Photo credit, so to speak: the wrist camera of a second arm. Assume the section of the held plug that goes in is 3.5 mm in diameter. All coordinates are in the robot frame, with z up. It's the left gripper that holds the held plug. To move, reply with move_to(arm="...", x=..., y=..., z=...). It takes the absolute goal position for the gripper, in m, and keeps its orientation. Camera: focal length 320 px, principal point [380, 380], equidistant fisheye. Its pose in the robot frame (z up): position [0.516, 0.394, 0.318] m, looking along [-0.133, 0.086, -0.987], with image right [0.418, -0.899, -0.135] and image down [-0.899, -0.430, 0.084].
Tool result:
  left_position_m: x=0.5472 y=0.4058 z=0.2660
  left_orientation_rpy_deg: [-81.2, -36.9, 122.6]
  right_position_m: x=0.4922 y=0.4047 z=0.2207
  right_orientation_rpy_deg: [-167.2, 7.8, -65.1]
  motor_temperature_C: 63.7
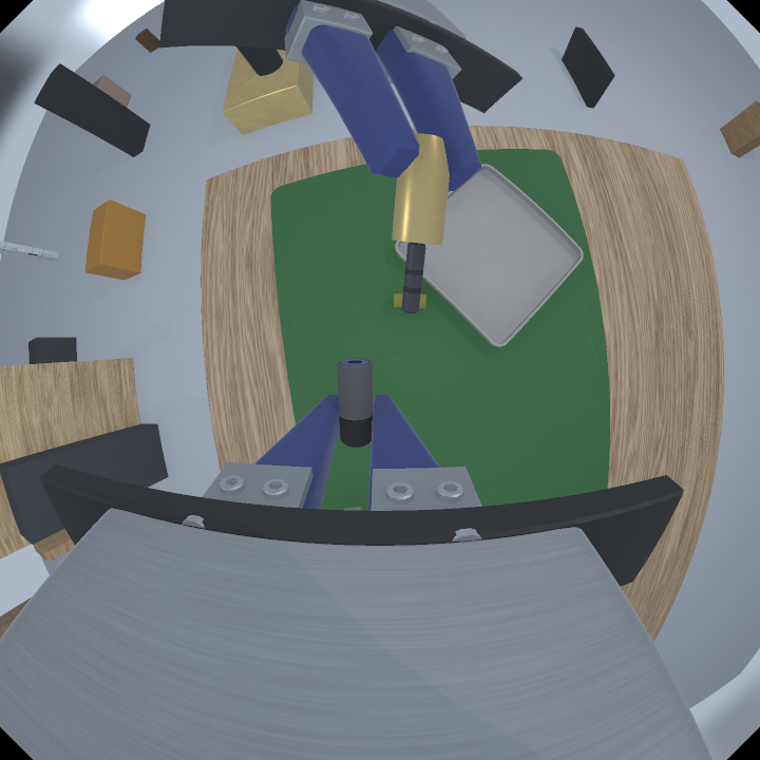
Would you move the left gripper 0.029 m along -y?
move_to(arm="left", x=0.5472, y=0.3768, z=0.2660)
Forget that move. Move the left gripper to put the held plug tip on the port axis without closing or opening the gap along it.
move_to(arm="left", x=0.5447, y=0.4215, z=0.2484)
